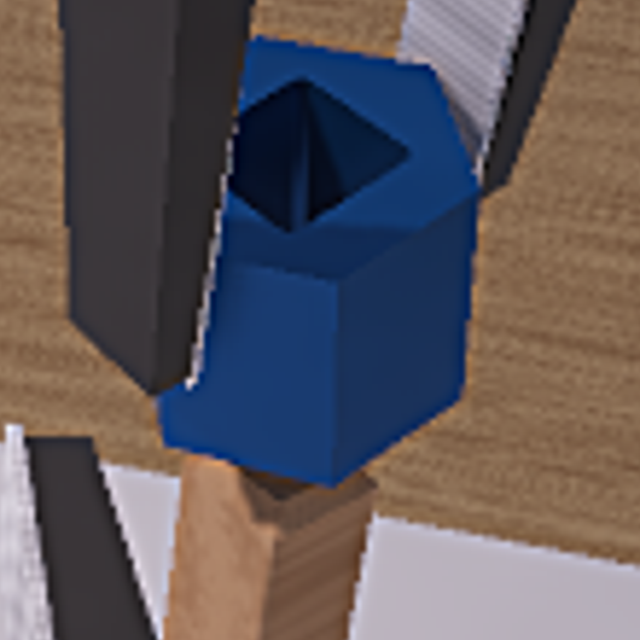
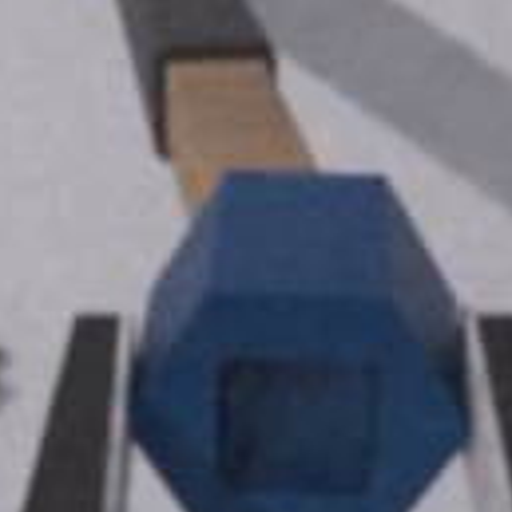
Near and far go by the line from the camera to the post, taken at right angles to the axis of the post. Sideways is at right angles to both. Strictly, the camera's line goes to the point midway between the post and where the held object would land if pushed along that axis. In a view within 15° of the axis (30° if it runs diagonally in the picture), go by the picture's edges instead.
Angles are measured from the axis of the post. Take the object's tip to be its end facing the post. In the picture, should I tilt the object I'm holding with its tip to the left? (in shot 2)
Yes

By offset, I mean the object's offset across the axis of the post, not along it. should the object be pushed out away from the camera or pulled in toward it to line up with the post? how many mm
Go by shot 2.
pushed out away from the camera, 1 mm

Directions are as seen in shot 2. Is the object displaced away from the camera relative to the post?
No

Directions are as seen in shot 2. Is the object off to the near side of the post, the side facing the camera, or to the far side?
near

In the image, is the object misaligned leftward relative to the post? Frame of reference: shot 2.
No

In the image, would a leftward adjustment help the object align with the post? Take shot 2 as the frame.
Yes
